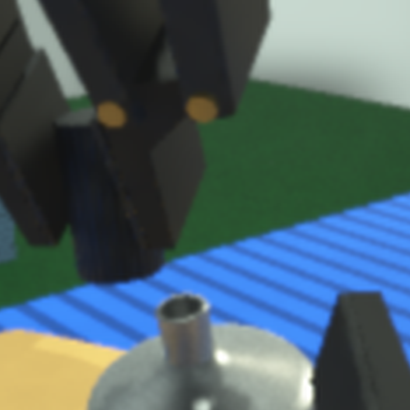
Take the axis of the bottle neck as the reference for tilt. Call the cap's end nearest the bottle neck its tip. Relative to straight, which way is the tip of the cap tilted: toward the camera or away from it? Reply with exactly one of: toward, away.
toward
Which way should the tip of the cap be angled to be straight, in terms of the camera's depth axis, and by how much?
Away from the camera, 9°
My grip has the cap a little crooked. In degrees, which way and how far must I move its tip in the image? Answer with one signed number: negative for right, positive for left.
-5°
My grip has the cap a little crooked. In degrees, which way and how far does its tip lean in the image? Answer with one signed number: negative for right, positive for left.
5°
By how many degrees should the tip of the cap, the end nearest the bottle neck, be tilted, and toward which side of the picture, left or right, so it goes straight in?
5° to the right
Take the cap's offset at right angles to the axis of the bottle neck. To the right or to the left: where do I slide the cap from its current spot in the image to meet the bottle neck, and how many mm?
To the right, 10.2 mm
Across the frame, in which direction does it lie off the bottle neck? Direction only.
left
